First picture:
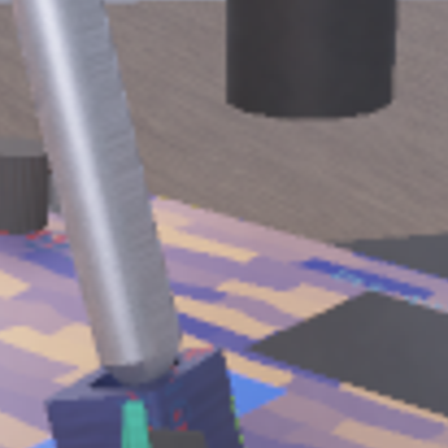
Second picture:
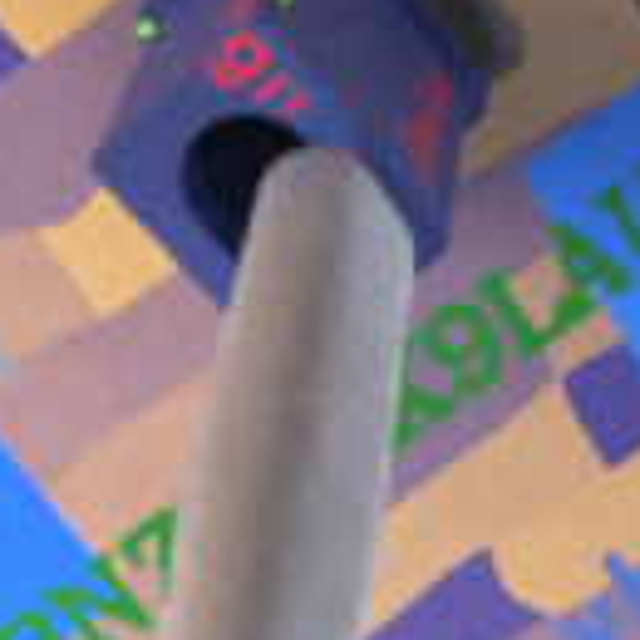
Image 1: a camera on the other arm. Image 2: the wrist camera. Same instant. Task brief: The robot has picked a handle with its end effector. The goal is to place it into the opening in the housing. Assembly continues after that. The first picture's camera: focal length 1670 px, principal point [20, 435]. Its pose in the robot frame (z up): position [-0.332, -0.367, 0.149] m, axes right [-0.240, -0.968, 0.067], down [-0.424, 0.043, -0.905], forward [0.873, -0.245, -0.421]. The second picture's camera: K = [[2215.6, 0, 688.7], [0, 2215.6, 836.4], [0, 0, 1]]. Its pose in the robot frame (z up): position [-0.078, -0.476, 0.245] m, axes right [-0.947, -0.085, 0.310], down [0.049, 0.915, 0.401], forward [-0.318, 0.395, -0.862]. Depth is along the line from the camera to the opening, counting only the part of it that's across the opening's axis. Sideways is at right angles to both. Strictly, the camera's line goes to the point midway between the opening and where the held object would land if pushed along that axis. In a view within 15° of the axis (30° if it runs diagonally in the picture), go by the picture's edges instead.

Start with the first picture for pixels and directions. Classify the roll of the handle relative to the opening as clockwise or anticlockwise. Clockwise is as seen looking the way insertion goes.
clockwise

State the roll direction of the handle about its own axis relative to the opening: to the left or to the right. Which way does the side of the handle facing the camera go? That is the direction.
left

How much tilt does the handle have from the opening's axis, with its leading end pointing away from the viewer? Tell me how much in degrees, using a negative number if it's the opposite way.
1

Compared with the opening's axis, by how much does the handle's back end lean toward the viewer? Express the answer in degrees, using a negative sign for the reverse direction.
1

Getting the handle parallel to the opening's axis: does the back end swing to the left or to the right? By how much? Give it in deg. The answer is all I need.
1 degree right

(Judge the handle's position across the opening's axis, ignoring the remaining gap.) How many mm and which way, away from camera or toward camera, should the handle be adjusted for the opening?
5.5 mm away from the camera.

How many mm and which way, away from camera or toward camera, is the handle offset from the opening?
5.5 mm toward the camera.
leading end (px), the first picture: [146, 375]
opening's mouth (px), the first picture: [134, 373]
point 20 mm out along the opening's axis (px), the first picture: [106, 247]
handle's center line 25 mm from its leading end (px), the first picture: [108, 215]
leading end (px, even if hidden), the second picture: [340, 210]
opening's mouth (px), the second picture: [272, 204]
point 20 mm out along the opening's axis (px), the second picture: [242, 304]
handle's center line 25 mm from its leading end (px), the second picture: [315, 344]
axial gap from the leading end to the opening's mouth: 0.5 mm
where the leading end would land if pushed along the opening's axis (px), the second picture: [341, 208]
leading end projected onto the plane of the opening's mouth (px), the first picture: [147, 378]

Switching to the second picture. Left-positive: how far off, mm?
-5.6 mm

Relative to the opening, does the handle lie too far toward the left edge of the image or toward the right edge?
It lies too far toward the right edge.
